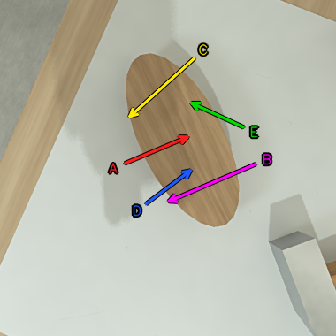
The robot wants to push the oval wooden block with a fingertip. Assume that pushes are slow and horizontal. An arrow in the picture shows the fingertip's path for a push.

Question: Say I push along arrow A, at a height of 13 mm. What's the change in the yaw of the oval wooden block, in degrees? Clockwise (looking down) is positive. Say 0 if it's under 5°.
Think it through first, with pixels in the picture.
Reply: The push goes from (125, 163) to (187, 137).
In the picture, it goes mostly right.
The center of mass is at (180, 139).
The push's line passes through the center of mass.
Pushing right, through the center of mass, slides it with almost no turn.
Answer: 0
